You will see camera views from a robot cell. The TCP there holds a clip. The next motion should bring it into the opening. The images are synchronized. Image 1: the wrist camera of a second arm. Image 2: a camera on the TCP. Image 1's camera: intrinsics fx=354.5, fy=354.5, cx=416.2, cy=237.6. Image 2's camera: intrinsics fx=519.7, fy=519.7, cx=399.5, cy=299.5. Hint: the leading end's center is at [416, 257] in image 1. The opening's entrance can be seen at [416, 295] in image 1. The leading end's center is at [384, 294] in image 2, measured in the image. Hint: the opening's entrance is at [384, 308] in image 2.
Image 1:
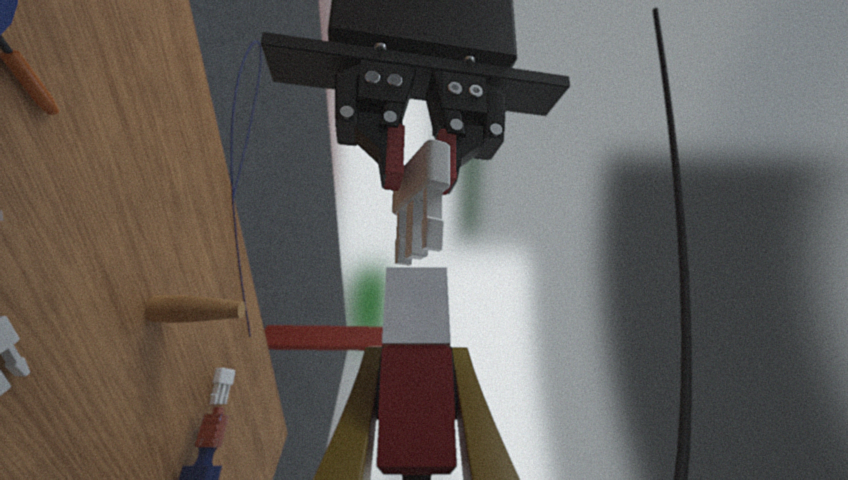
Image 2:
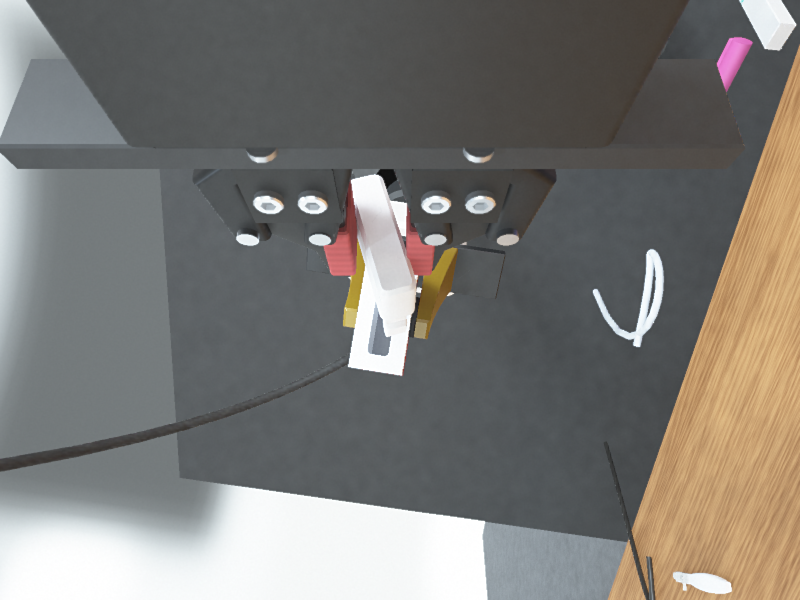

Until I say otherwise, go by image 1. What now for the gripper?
Tilt the clip's back end 15° away from the viewer, pivoting on its leading end. Twist it 25° clockwise, as seen from its back end. Move the clip 2.6 mm away from the viewer. Then push it straight in.
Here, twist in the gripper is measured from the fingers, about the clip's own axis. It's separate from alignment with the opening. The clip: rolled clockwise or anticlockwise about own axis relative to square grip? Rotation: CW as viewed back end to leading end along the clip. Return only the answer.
Anticlockwise
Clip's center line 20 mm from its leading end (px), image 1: [417, 203]
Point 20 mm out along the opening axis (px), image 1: [416, 243]
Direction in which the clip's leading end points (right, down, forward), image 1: [-0.02, 0.95, -0.30]
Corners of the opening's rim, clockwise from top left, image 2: [381, 262], [402, 265], [388, 356], [366, 353]
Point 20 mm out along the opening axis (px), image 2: [381, 299]
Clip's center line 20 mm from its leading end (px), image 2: [382, 263]
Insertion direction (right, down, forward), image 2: [0.02, 0.15, 0.99]
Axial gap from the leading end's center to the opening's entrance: 12.8 mm
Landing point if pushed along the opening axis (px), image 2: [386, 301]
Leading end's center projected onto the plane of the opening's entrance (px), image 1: [416, 292]
